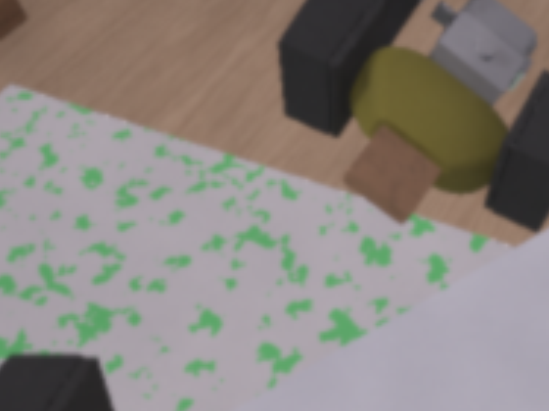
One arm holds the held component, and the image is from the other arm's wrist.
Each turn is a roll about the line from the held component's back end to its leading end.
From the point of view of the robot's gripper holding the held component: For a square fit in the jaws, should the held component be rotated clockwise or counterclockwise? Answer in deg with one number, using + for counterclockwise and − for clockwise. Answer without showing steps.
-17
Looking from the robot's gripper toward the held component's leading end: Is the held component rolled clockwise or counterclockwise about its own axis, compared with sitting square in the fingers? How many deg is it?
17 degrees counterclockwise
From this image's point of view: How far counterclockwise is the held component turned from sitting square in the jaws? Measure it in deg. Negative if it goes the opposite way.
-17
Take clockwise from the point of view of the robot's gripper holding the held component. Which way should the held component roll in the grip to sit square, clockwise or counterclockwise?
clockwise
